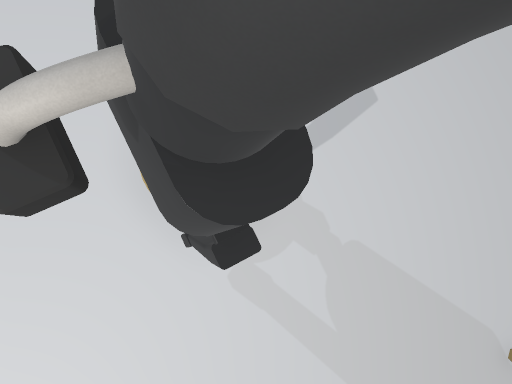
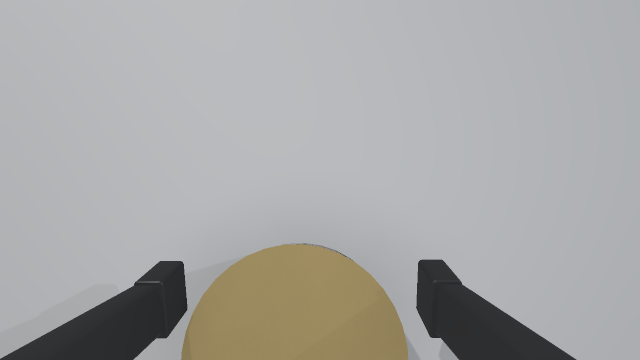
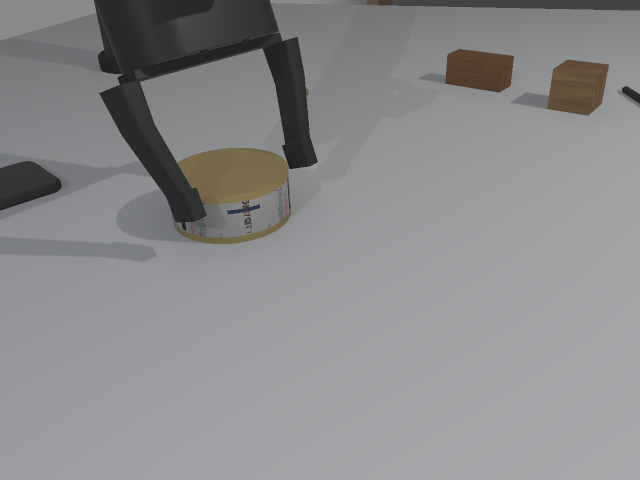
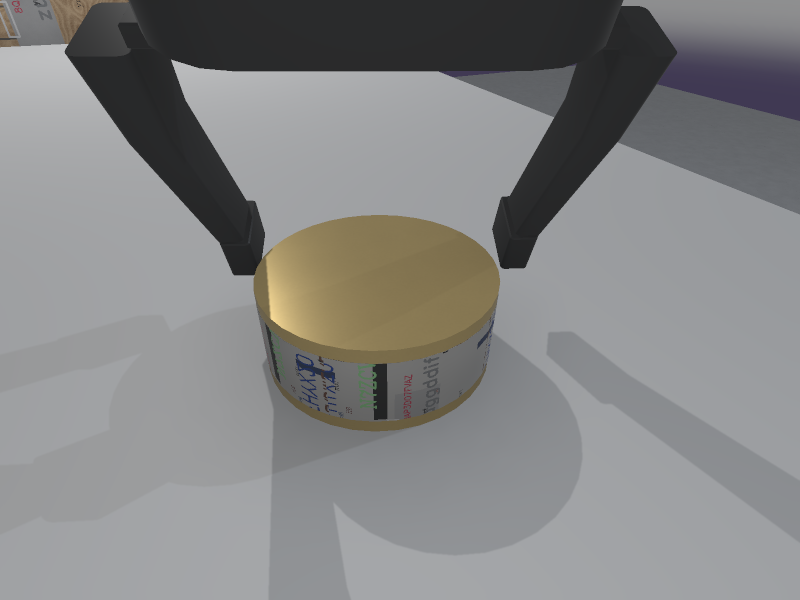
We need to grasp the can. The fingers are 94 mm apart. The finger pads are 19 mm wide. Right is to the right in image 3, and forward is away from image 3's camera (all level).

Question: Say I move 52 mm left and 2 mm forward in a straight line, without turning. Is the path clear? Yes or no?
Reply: No
